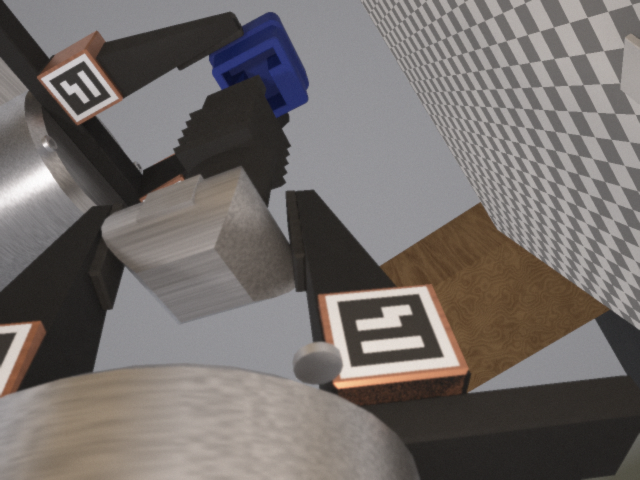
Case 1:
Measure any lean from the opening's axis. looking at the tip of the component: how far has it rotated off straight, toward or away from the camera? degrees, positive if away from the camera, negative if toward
-5°

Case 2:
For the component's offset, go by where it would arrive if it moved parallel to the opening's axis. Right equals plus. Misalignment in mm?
-4.6 mm

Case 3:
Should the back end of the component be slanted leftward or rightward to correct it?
It should be slanted rightward.

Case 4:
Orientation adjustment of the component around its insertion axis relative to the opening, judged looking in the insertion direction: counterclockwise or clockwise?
counterclockwise

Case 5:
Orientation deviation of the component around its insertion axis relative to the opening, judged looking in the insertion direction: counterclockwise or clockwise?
clockwise

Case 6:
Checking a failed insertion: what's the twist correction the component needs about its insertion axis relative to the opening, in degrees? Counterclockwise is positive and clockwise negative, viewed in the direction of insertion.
2°

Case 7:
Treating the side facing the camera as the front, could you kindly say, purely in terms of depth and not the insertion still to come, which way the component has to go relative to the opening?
Toward the front
